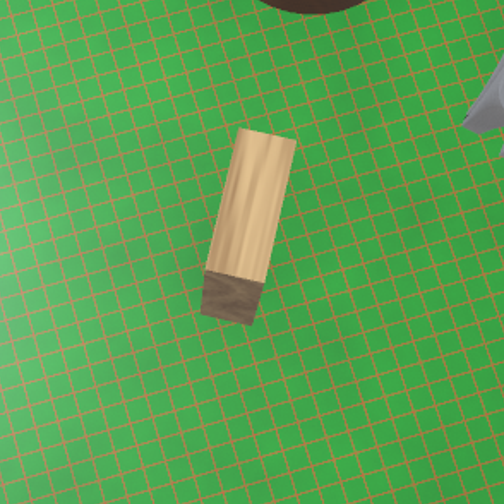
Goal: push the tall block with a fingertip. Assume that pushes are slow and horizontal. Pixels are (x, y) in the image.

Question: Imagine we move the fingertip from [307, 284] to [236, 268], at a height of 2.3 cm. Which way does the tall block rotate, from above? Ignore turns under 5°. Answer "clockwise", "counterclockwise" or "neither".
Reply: clockwise

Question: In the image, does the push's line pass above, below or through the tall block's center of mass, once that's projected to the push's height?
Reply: Below it

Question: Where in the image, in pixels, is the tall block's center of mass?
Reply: [245, 232]

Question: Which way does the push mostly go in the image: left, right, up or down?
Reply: left
